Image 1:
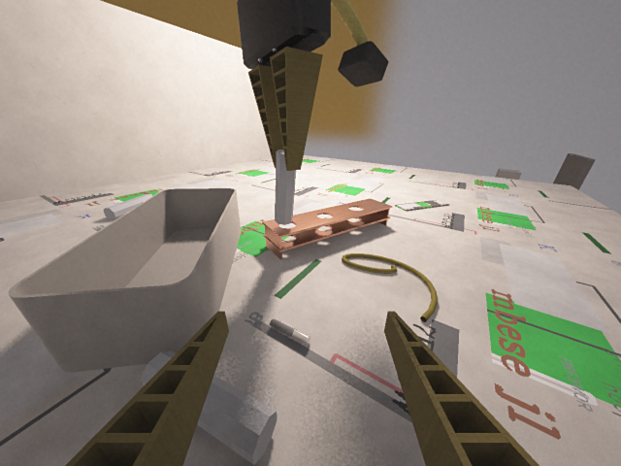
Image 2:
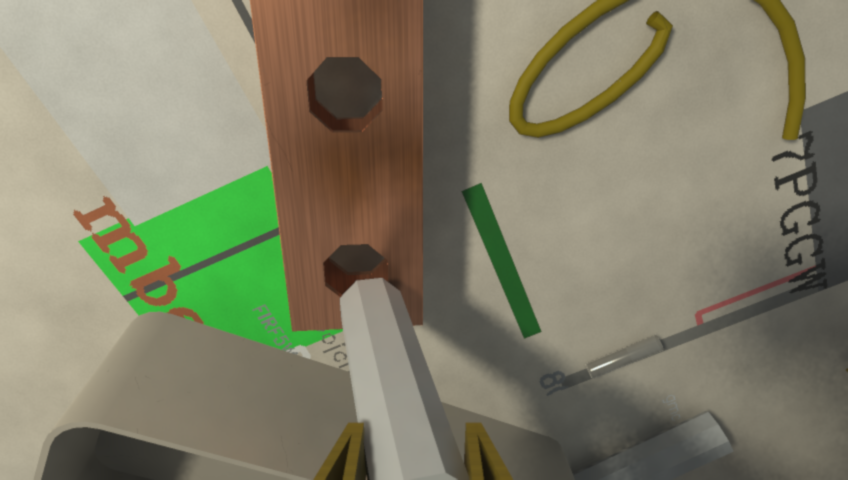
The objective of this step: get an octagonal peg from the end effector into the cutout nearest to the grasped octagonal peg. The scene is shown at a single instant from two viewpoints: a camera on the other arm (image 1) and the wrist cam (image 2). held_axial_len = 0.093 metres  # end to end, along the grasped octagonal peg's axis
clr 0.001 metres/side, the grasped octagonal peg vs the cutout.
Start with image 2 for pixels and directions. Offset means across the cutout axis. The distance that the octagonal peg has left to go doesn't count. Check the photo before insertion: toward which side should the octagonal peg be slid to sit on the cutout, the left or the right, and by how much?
The left, 6 mm
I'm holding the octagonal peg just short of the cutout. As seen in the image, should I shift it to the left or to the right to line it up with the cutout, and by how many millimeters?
To the left, 6 mm
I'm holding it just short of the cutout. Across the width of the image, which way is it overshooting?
To the right.
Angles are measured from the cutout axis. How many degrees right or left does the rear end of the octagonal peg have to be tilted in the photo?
8° left.
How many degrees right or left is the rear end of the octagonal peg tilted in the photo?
8° right.
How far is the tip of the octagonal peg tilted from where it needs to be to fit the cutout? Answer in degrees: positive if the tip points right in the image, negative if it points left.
-8°
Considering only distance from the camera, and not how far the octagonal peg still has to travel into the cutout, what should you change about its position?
Move it closer to the camera
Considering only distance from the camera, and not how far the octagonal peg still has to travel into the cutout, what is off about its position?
It is too far from the camera
